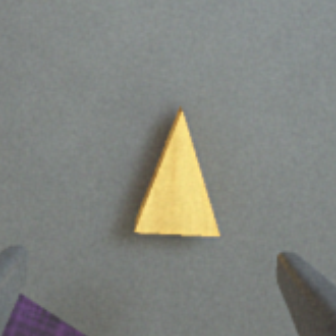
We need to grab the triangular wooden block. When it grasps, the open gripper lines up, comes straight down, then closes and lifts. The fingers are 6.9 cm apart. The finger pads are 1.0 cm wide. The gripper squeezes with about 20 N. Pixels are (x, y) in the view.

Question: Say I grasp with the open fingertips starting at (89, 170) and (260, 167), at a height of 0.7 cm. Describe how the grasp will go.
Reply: It's held firmly, and lifts cleanly.
